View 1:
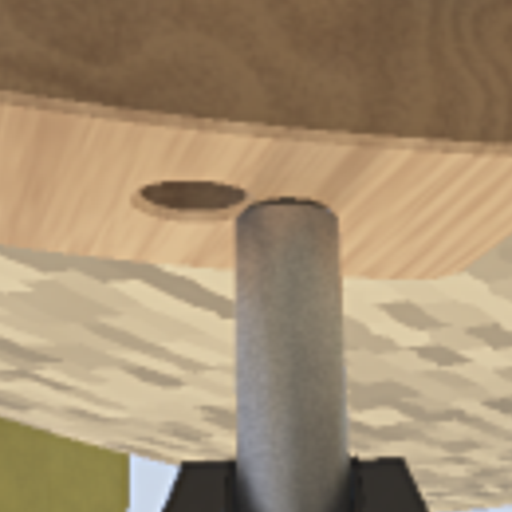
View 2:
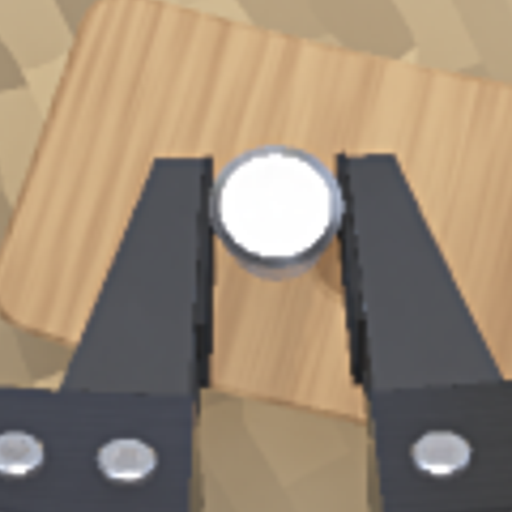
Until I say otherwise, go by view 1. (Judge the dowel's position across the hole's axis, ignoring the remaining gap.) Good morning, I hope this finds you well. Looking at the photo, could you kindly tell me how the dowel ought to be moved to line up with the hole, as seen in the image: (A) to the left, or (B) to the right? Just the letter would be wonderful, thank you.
A

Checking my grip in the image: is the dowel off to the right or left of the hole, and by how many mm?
Right, 10.8 mm

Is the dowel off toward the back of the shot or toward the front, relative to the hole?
Toward the back

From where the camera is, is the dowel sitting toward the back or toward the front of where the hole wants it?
back
